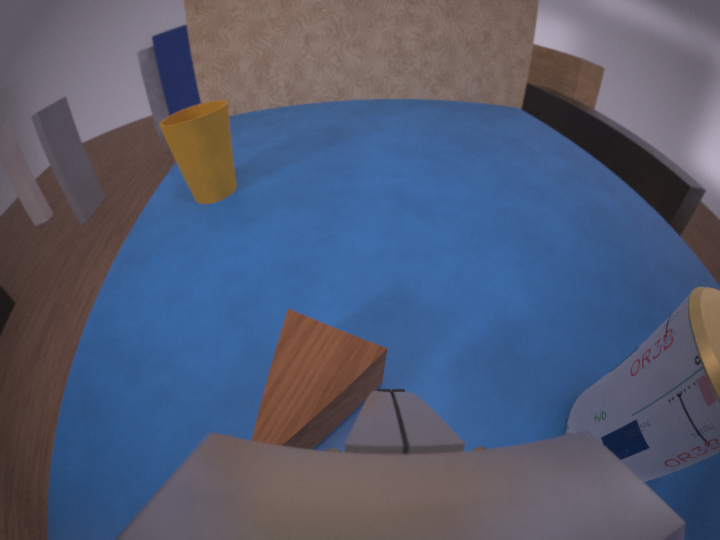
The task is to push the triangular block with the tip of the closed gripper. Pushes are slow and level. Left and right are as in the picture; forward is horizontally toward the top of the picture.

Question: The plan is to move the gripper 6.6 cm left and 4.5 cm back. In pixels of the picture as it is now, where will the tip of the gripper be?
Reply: [230, 492]

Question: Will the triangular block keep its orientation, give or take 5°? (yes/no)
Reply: yes

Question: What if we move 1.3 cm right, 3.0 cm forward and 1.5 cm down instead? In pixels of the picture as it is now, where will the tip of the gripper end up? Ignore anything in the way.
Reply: [408, 356]

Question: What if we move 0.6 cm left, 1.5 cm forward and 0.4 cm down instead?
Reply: [376, 375]

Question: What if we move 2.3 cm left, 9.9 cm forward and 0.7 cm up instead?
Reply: [344, 238]

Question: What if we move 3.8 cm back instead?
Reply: [393, 489]

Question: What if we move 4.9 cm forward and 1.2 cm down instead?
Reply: [383, 325]
